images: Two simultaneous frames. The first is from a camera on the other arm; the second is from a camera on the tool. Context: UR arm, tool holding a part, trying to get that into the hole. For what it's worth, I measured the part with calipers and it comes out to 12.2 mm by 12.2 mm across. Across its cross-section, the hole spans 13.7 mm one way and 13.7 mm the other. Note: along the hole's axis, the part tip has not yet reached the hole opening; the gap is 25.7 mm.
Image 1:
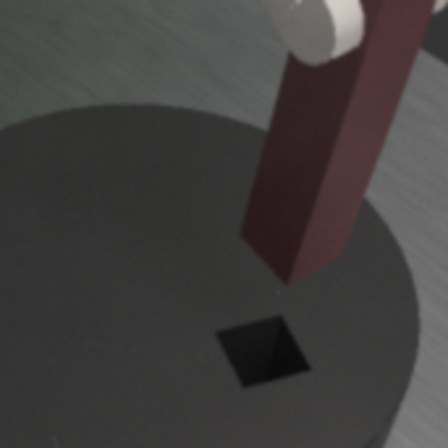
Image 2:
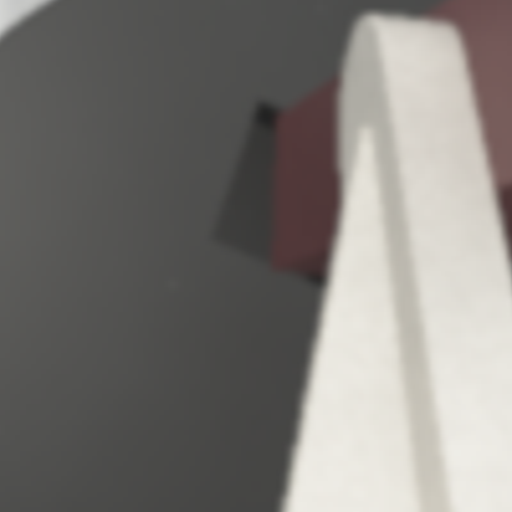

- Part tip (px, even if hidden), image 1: (289, 247)
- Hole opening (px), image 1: (262, 350)
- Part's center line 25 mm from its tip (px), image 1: (324, 141)
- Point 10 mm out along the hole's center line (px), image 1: (270, 314)
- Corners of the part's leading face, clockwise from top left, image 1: (242, 238), (292, 211), (336, 256), (286, 285)
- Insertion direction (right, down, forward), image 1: [-0.03, 0.68, 0.73]
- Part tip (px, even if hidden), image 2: (346, 200)
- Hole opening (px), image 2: (302, 197)
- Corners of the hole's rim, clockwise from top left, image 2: (259, 100), (393, 156), (347, 297), (210, 239)
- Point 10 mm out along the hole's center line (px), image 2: (325, 197)
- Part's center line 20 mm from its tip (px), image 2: (408, 173)
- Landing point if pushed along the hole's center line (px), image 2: (285, 200)
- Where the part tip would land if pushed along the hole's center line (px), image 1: (268, 345)
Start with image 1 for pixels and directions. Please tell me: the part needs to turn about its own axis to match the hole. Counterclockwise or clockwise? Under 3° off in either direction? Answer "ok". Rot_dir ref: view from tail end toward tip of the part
Clockwise
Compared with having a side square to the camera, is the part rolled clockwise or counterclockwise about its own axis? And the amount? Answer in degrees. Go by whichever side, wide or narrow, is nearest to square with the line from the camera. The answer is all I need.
35° clockwise
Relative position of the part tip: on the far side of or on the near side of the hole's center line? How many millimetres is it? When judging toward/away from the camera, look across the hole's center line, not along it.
1 mm to the far side
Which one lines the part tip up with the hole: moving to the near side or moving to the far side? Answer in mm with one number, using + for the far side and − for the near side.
-1
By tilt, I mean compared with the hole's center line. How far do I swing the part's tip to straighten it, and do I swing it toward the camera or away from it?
4°, toward the camera
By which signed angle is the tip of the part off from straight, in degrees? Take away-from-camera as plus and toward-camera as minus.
+4°
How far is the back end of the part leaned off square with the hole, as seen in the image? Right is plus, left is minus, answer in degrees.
4°
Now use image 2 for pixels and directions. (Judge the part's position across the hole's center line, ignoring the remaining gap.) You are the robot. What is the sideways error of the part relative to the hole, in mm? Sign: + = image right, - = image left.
-2 mm
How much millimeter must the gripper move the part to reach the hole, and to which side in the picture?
2 mm to the right
